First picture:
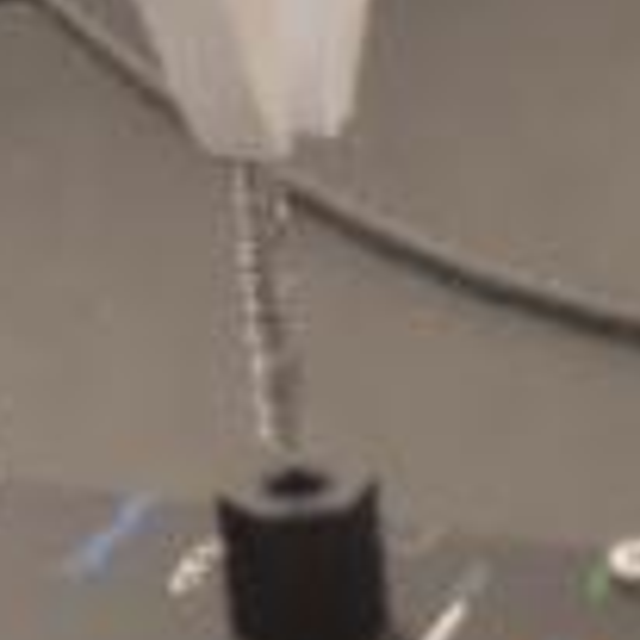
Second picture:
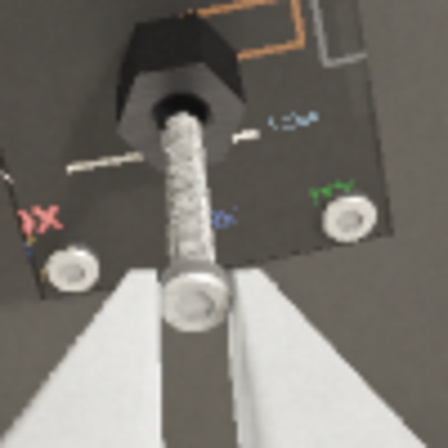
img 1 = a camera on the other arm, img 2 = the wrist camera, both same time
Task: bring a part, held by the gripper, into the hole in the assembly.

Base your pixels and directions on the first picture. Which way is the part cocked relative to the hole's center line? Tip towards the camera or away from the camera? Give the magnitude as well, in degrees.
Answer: 0 degrees
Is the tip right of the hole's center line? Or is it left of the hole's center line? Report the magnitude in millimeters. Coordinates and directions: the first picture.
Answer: 0.4 mm left
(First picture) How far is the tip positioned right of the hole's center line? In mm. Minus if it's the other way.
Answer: -0.4
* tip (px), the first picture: (286, 444)
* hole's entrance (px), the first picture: (295, 482)
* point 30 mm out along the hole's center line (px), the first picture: (261, 153)
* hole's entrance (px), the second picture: (181, 119)
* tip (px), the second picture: (182, 129)
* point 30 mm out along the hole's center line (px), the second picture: (192, 279)
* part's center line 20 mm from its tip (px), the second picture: (189, 233)
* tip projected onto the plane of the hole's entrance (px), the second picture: (181, 114)
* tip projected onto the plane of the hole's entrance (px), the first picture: (290, 481)
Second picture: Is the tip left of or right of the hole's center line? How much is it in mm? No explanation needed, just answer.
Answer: 0.0 mm
